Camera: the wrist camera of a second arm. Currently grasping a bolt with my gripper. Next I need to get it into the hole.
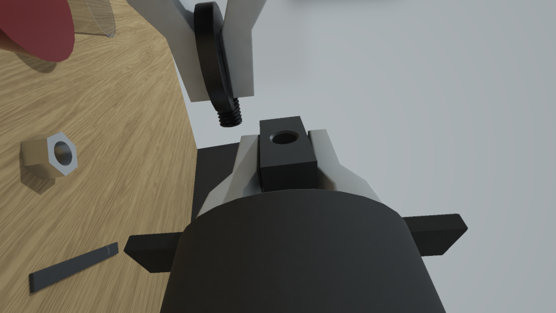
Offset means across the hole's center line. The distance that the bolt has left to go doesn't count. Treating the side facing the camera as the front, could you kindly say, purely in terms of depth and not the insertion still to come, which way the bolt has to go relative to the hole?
Toward the front
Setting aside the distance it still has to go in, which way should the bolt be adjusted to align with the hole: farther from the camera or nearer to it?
Nearer
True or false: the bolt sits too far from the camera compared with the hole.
True
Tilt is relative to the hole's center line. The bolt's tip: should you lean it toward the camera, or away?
away
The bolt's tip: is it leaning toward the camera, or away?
toward
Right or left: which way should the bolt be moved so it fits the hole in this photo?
right
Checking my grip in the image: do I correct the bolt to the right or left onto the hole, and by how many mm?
Right, 22 mm
